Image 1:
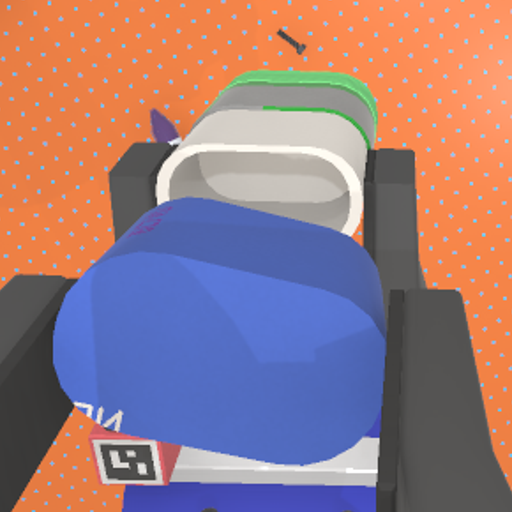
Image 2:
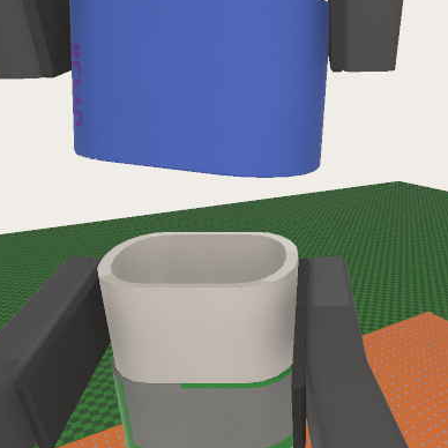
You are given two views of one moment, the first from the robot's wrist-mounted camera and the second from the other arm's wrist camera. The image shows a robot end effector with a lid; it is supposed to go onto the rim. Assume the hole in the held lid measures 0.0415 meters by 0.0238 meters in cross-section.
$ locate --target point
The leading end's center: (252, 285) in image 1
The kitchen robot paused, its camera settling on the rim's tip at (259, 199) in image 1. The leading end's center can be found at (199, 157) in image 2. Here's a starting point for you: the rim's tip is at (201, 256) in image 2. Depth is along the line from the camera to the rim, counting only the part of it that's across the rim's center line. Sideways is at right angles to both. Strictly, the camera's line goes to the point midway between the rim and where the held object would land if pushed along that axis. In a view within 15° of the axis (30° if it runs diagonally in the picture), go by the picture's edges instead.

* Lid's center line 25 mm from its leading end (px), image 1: (227, 355)
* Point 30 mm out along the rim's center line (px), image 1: (223, 277)
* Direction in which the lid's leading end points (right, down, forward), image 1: [-0.08, -0.20, 0.98]
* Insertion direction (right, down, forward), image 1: [0.00, -0.36, 0.93]
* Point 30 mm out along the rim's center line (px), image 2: (187, 115)
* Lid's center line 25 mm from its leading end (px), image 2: (202, 13)
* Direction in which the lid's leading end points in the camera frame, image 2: [-0.07, 0.98, 0.20]
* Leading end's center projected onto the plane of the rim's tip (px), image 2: (210, 269)
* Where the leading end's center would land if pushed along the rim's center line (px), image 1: (276, 224)

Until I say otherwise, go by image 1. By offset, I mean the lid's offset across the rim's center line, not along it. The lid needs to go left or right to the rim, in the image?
Left

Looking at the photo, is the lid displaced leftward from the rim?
No

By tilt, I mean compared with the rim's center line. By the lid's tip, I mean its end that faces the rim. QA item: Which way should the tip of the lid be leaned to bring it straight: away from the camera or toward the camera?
The tip should be leaned 10° toward the camera.

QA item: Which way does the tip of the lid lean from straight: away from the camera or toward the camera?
The tip leans 10° away from the camera.

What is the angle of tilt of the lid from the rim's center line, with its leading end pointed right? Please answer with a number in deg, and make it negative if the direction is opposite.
0

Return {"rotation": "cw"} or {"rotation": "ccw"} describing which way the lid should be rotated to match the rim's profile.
{"rotation": "ccw"}

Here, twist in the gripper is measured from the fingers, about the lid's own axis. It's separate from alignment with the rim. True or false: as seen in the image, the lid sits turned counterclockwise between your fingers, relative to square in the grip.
False

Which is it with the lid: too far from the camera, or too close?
Too far from the camera, 3.7 mm.

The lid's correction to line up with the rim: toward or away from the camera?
Toward

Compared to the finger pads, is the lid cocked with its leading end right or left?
Left
